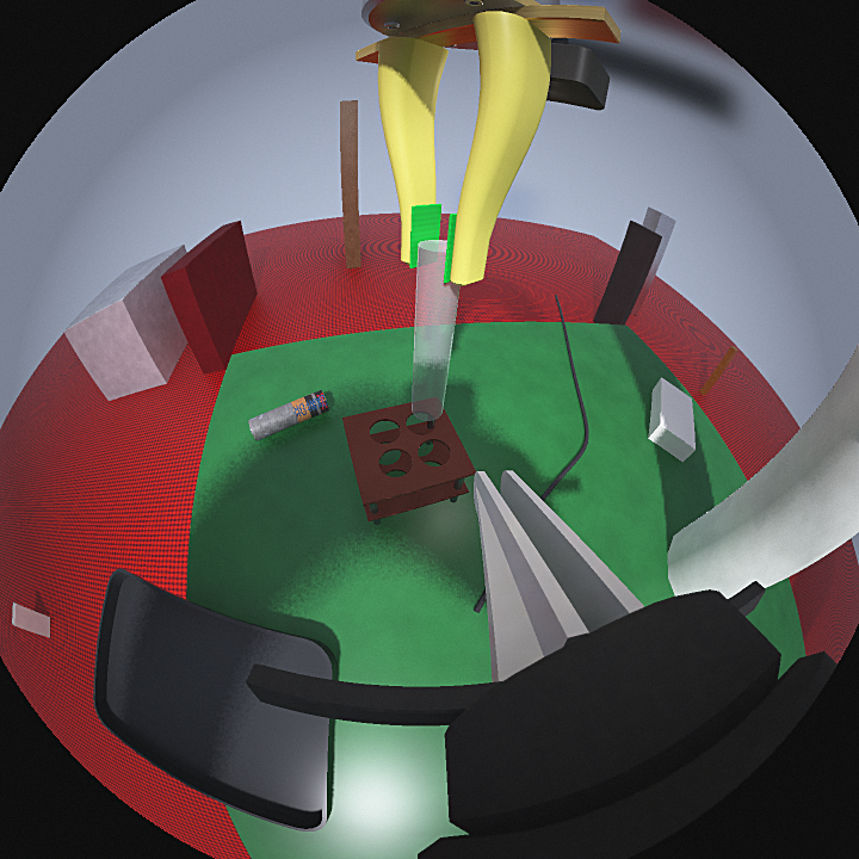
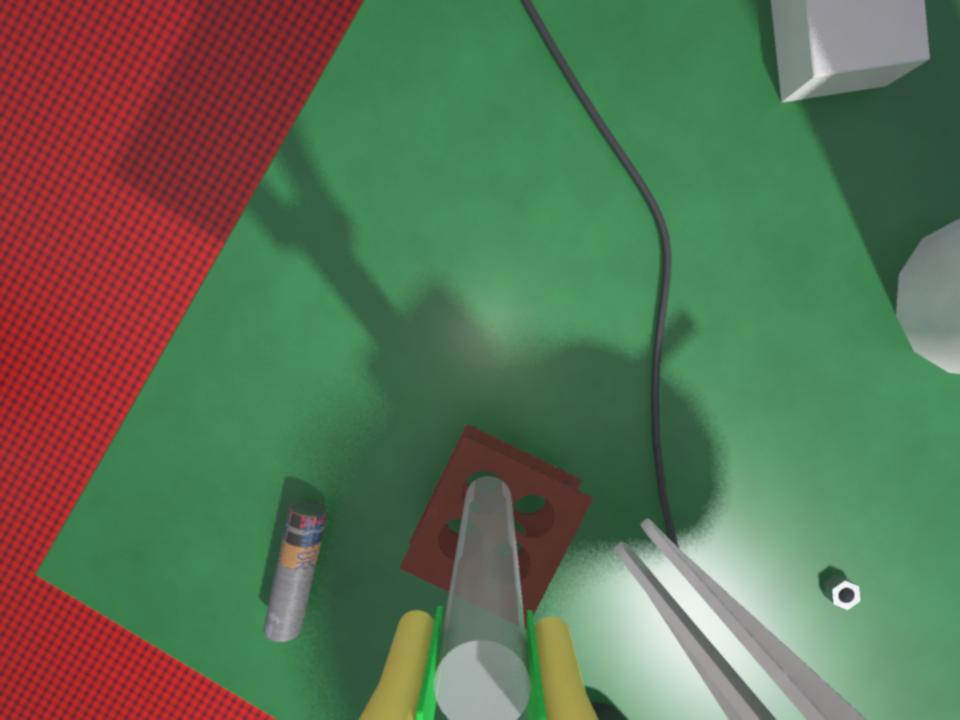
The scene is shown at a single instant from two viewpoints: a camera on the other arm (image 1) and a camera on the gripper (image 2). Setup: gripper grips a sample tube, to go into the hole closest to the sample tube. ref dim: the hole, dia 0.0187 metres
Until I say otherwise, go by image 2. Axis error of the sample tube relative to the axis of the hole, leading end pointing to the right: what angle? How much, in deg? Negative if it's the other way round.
0
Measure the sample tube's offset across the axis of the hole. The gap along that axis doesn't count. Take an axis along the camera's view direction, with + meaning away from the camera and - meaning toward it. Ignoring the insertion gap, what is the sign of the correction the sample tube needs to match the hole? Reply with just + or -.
+
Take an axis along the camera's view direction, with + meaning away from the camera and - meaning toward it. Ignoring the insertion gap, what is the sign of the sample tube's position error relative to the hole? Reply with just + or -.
-
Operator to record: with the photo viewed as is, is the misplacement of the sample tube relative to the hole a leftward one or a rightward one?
Rightward
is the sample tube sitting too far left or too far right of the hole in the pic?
too far right
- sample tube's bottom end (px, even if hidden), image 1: [427, 410]
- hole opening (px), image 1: [421, 422]
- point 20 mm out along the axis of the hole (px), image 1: [423, 399]
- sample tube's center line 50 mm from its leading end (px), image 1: [433, 338]
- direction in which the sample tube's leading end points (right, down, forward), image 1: [-0.05, 0.63, 0.77]
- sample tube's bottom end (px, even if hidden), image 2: [488, 497]
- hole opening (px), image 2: [483, 492]
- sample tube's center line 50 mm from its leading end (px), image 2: [486, 562]
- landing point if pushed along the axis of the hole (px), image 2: [488, 487]
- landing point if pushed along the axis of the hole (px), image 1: [425, 422]
